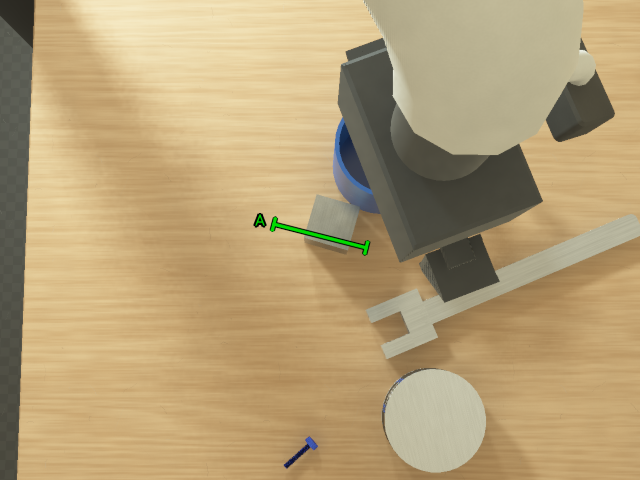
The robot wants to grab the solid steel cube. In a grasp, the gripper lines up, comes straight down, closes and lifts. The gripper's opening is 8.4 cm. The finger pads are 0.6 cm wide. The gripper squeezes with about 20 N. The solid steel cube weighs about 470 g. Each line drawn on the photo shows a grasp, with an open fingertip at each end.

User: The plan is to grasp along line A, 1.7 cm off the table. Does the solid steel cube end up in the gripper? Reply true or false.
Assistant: true
